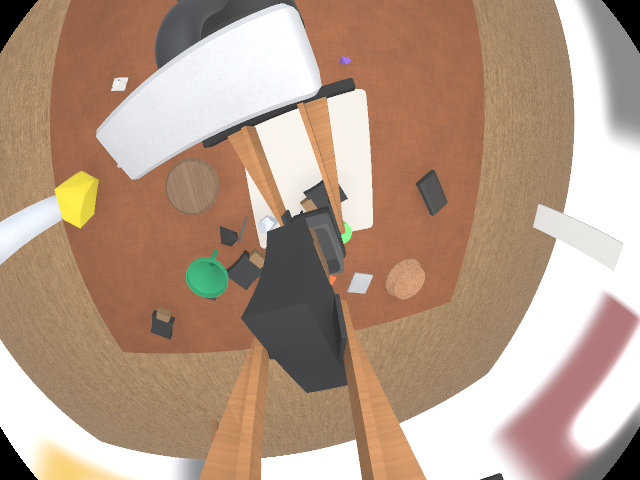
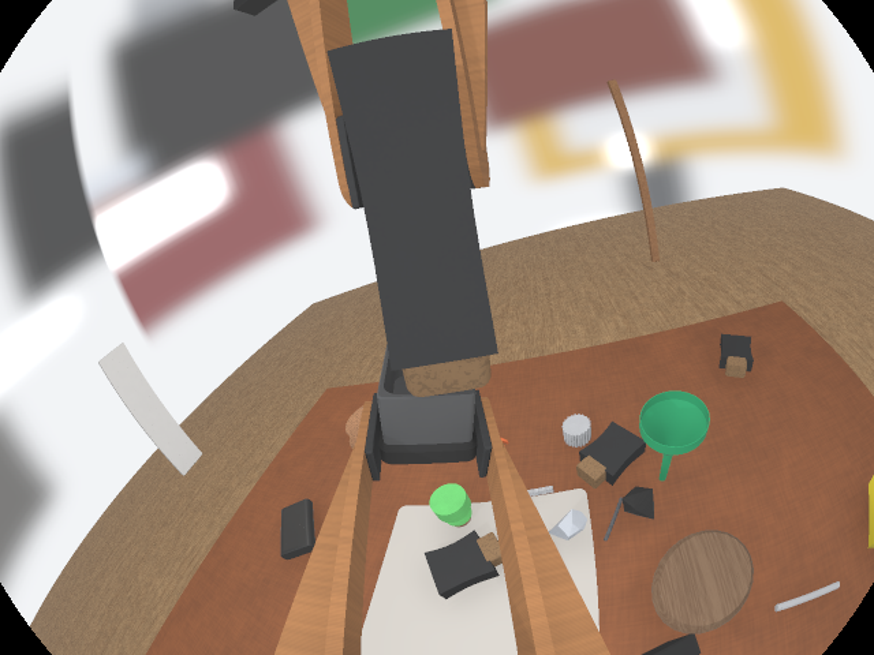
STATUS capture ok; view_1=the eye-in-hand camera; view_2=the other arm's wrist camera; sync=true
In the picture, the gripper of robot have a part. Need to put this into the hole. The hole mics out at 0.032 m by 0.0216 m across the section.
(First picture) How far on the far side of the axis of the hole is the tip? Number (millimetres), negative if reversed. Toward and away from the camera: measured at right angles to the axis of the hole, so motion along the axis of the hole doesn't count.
-1
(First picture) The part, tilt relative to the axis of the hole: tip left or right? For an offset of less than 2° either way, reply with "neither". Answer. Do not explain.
Left
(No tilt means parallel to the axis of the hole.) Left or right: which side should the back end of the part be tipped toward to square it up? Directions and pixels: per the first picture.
Left
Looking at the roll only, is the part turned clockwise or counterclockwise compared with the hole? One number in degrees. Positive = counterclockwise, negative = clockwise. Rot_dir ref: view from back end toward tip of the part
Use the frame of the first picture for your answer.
0
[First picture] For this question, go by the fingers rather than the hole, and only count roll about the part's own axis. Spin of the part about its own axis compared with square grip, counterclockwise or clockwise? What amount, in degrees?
Counterclockwise, 20°
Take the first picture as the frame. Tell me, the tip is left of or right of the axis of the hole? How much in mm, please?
Left, 7 mm
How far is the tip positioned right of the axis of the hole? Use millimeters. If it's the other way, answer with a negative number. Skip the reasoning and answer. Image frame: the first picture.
-7
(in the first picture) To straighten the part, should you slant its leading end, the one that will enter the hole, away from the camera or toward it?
toward
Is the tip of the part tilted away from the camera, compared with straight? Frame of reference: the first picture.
Yes
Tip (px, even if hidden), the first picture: (304, 252)
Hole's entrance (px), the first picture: (316, 254)
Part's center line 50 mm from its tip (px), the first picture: (305, 316)
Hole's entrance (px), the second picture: (425, 360)
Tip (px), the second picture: (446, 361)
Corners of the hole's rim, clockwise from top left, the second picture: (391, 337), (456, 335), (470, 391), (382, 394)
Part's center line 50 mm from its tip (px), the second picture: (413, 170)
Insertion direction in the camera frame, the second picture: [0.01, 0.91, 0.41]
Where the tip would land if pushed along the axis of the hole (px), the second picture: (446, 367)
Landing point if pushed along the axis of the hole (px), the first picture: (305, 251)
